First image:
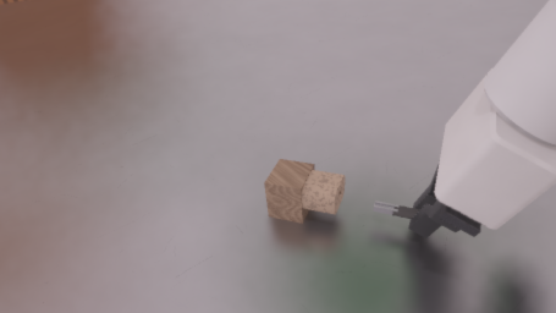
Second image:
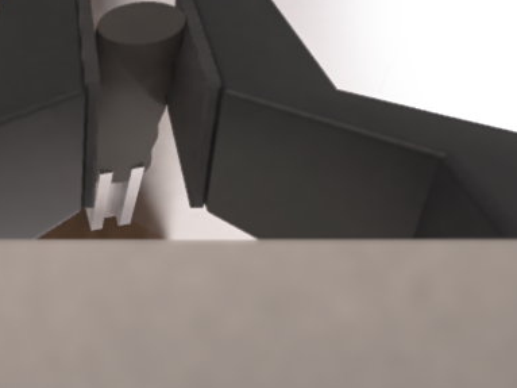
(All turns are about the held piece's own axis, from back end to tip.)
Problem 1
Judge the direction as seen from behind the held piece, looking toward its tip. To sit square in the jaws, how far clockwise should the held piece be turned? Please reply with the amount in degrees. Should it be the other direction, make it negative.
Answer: +11
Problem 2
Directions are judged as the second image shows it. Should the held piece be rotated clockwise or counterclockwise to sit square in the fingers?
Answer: Clockwise
